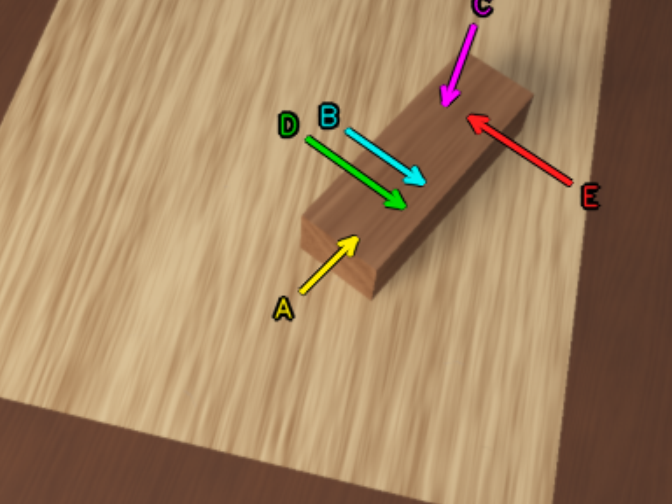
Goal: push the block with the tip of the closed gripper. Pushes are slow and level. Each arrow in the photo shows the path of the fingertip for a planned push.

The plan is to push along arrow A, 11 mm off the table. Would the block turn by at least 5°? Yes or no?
No
